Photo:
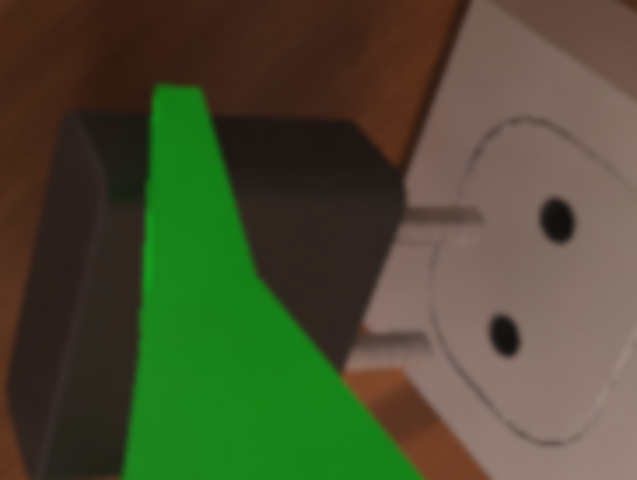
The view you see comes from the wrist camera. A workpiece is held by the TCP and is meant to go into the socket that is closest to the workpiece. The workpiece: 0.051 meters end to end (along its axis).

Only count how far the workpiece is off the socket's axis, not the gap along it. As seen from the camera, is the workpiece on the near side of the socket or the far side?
near

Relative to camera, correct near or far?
Far

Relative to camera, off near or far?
Near

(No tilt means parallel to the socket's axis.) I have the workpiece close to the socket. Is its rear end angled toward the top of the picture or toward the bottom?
Top

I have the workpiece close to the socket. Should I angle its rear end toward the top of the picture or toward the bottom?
Bottom

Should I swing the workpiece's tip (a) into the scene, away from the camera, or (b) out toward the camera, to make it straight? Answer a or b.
a

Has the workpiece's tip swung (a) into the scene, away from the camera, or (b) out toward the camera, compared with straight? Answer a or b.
b

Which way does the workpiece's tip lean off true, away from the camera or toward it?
Toward
